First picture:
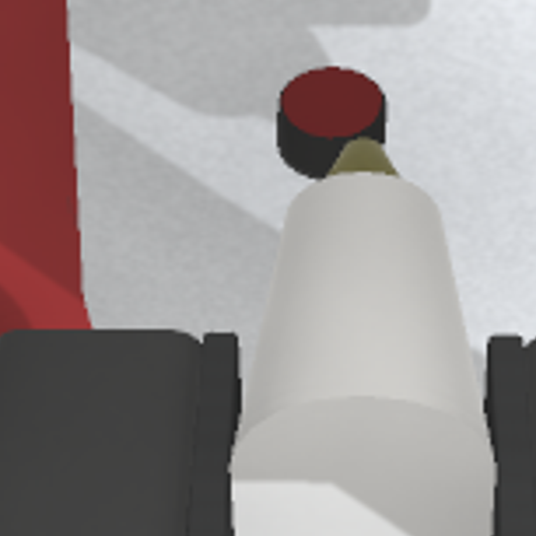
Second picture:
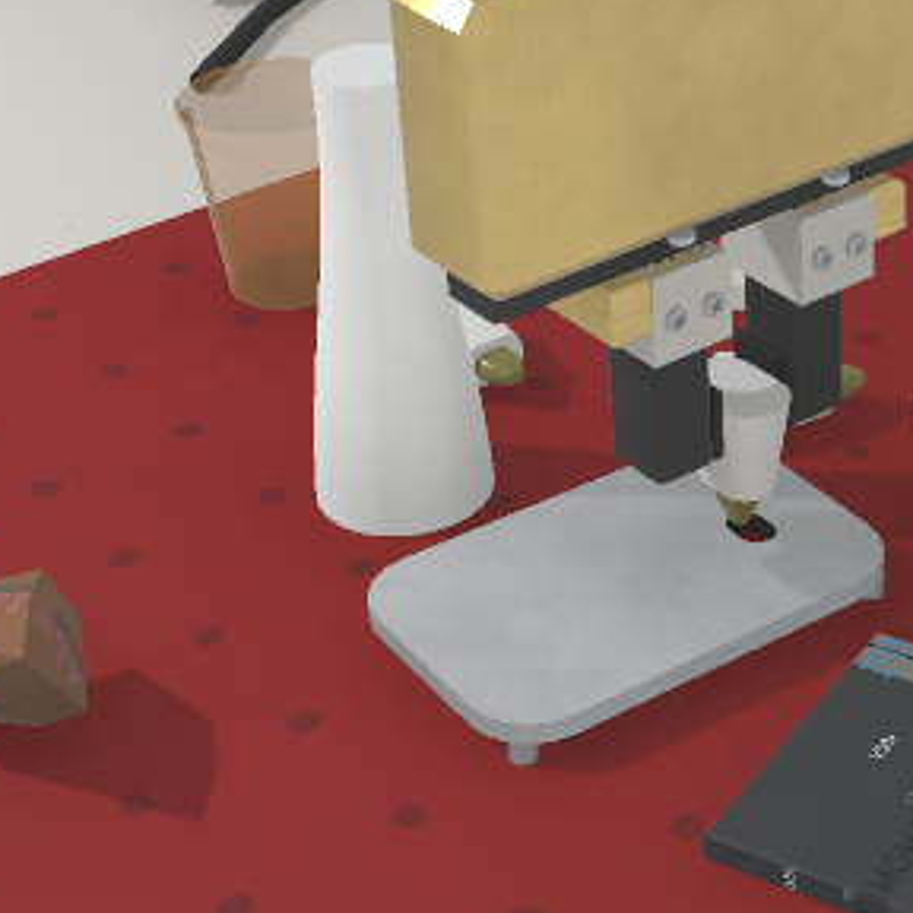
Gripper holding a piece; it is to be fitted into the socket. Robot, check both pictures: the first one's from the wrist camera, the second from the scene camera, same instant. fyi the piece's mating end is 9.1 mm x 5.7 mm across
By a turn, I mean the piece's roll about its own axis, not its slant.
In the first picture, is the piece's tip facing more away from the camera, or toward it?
Away
